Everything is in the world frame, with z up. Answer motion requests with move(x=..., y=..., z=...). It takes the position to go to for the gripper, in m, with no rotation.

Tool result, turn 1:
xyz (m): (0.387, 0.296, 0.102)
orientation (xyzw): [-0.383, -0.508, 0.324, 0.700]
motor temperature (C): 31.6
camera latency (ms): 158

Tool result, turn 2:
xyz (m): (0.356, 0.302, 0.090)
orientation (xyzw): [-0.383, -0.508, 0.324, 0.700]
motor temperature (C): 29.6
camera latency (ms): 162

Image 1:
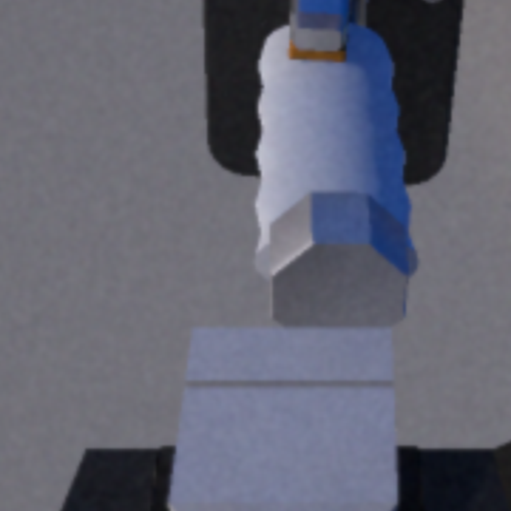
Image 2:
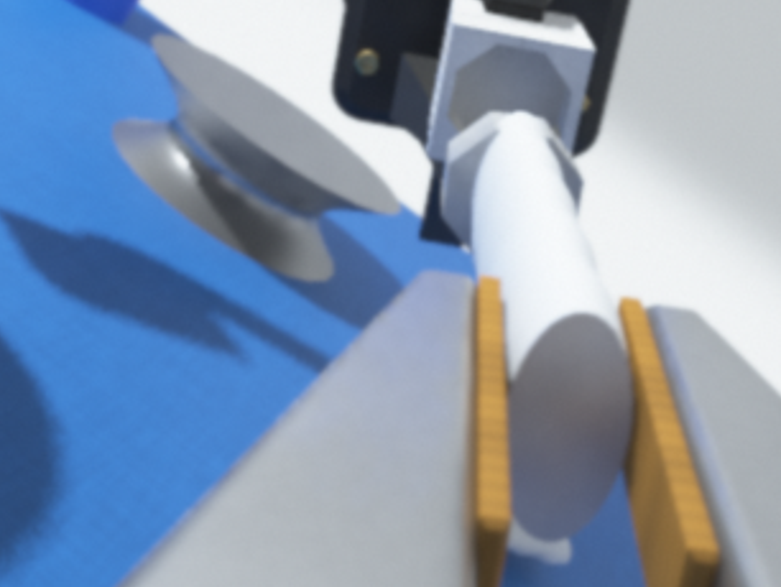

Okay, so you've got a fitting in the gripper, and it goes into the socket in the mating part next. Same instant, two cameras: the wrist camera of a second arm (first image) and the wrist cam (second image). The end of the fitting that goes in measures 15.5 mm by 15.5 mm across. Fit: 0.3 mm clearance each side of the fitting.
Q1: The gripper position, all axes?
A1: (0.356, 0.302, 0.090)
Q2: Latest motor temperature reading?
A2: 29.6 C
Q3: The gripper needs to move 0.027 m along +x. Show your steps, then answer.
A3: Now at (0.356, 0.302, 0.090)
Move by (0.027, 0.000, 0.000)
x: 0.356 + 0.027 = 0.383
y: 0.302 + 0.000 = 0.302
z: 0.090 + 0.000 = 0.090
Final answer: move(x=0.383, y=0.302, z=0.090)
